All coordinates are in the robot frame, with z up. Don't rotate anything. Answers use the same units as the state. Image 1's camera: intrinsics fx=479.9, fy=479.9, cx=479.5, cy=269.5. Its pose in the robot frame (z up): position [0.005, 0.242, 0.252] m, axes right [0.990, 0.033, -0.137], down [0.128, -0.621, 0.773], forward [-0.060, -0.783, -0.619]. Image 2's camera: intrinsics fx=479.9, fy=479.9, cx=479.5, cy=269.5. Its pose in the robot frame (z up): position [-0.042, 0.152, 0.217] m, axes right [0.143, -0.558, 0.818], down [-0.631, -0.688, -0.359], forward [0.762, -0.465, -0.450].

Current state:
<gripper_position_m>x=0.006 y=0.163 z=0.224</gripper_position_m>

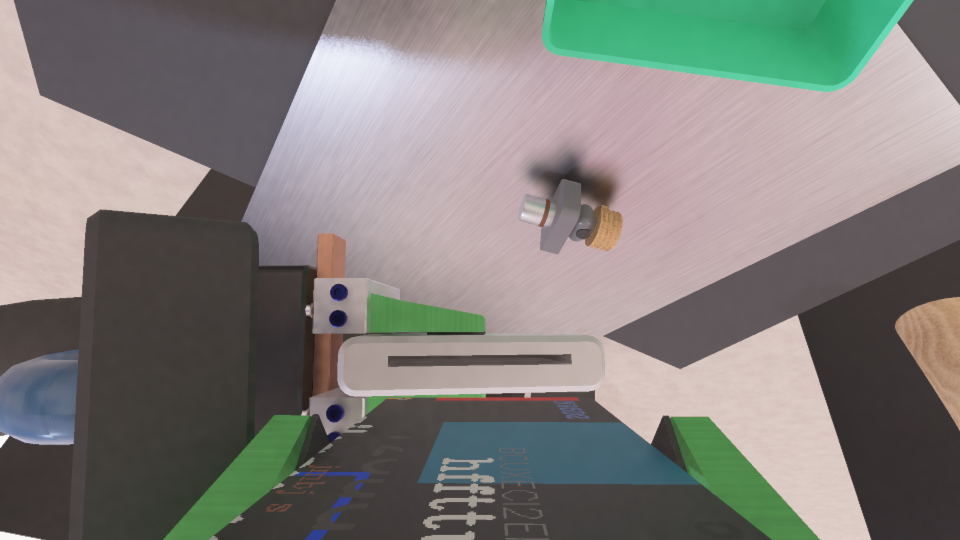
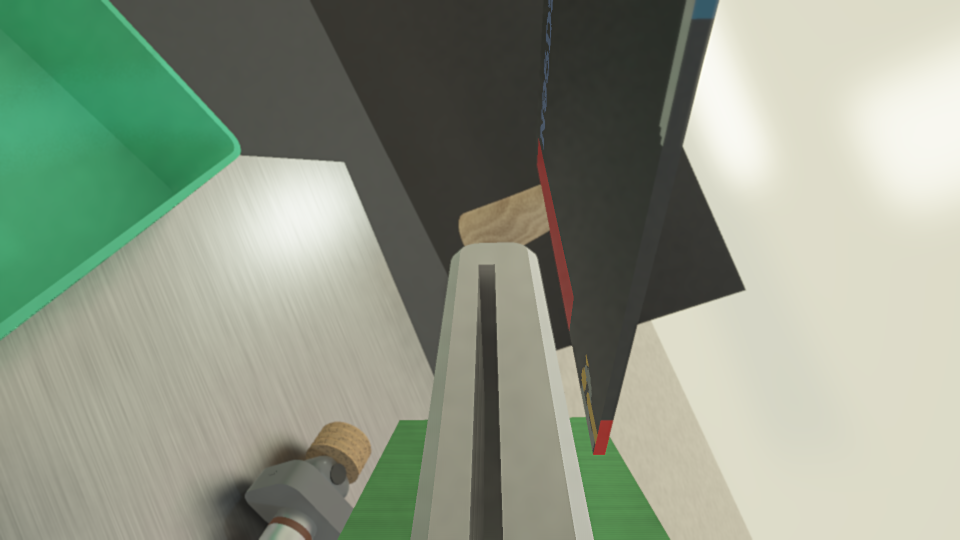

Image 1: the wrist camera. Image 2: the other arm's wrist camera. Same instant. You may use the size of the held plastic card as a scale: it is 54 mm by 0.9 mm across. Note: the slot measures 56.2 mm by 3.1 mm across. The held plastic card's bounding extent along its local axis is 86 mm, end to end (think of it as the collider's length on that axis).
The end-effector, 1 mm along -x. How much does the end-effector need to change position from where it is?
x=-0.001 y=0.000 z=0.000
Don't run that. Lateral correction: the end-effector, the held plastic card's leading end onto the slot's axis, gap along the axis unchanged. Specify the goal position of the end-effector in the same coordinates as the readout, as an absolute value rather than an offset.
x=0.005 y=0.168 z=0.216
